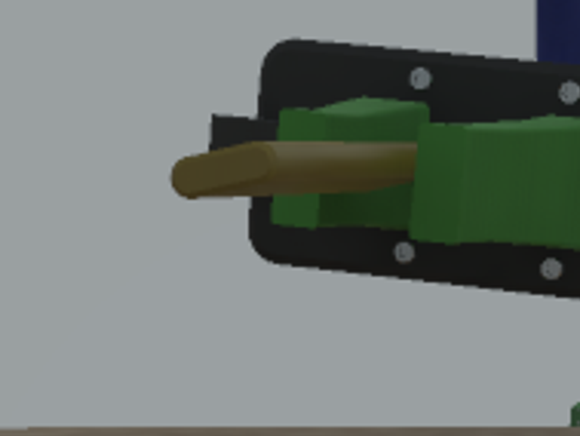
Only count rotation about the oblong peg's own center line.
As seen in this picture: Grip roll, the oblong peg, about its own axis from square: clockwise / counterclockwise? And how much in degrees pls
17.3 deg counterclockwise

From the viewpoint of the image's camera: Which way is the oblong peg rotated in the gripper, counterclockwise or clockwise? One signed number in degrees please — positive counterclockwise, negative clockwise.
17.3

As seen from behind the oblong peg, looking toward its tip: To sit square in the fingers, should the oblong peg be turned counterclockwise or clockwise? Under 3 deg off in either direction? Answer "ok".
Counterclockwise

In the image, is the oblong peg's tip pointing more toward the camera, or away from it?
Toward

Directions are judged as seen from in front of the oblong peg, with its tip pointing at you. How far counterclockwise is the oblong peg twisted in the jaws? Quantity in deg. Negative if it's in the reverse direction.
17.3
